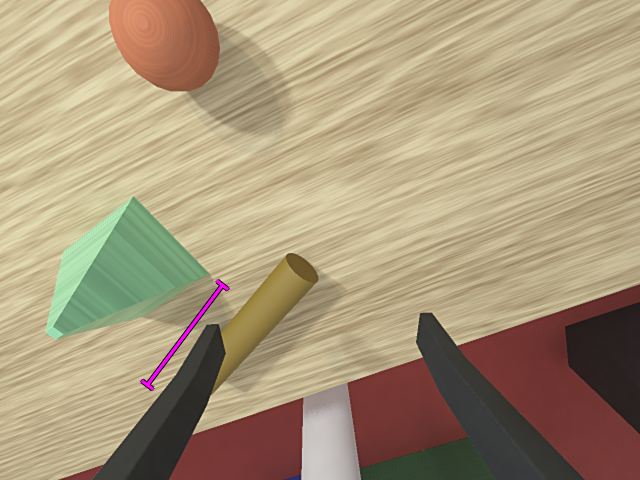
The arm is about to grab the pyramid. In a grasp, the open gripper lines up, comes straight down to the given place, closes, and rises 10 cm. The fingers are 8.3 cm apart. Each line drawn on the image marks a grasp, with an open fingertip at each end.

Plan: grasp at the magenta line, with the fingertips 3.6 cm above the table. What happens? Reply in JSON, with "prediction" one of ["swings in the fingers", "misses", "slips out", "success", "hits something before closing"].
{"prediction": "misses"}
